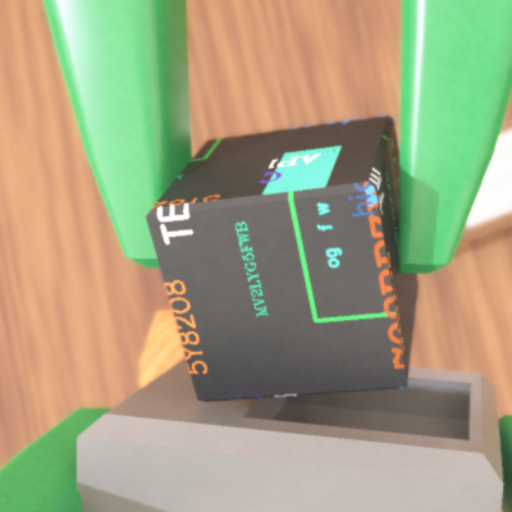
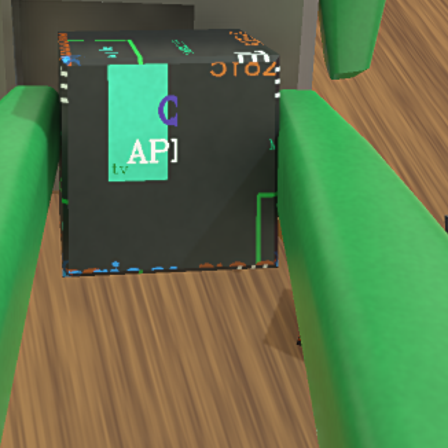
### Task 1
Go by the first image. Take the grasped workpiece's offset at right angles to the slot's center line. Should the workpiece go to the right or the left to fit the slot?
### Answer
It should go to the right.

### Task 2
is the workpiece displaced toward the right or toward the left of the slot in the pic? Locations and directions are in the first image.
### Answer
toward the left

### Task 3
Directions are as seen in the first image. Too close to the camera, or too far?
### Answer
Too far.

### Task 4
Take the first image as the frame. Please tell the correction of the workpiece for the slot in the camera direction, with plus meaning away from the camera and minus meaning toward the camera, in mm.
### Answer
-3.1 mm

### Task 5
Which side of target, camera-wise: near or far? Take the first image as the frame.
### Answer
Far.

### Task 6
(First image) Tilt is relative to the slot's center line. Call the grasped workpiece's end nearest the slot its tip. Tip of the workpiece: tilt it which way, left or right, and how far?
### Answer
12° to the left

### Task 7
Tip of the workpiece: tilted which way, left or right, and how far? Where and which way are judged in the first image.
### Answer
12° to the right

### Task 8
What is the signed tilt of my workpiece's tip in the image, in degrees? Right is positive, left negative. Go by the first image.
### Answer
12°

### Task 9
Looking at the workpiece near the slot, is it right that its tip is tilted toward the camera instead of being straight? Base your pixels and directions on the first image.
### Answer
No
